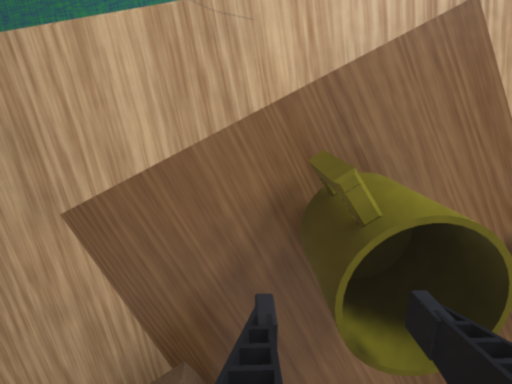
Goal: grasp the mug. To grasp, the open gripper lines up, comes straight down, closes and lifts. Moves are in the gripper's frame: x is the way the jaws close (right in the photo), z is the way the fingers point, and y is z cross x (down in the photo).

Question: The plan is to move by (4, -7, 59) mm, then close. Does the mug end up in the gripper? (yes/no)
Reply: yes
